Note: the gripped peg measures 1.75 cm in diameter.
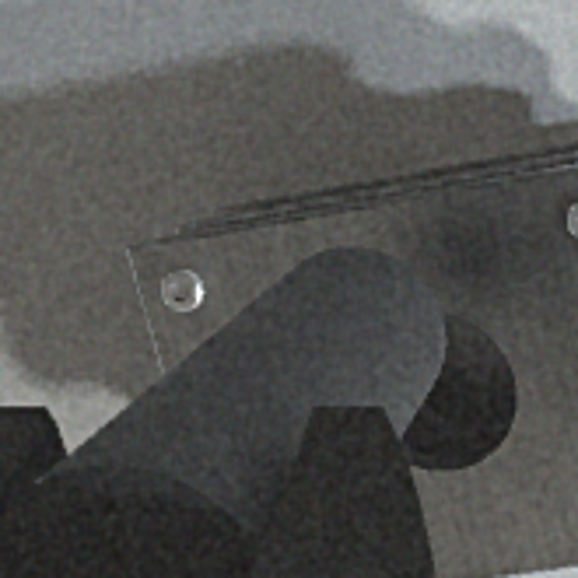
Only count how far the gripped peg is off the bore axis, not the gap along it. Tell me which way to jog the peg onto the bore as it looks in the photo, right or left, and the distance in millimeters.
Right, 2 millimeters
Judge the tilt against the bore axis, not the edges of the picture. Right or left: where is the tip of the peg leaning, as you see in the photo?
left
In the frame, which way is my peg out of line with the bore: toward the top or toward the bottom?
top
